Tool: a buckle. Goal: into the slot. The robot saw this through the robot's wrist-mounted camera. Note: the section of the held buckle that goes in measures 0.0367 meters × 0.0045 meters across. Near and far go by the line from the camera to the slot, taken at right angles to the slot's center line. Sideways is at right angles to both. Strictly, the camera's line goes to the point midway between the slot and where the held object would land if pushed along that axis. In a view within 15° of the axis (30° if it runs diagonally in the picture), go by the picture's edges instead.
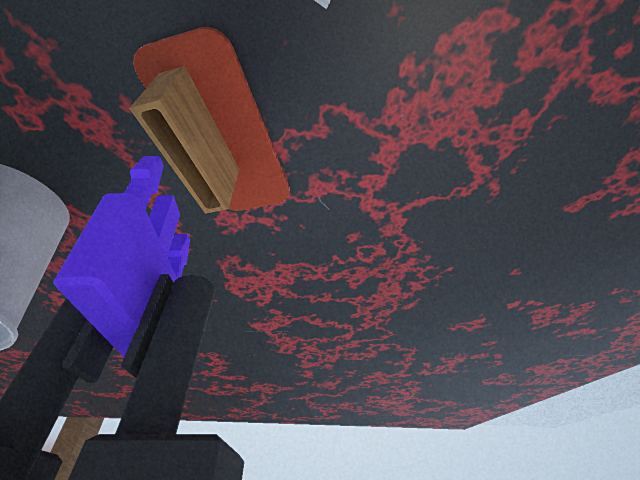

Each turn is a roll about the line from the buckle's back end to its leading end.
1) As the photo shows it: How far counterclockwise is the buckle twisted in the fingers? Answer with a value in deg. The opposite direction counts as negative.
-3
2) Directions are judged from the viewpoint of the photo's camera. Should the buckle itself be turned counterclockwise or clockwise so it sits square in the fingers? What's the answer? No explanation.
counterclockwise
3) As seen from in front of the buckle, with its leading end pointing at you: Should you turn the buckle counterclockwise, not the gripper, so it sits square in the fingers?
no
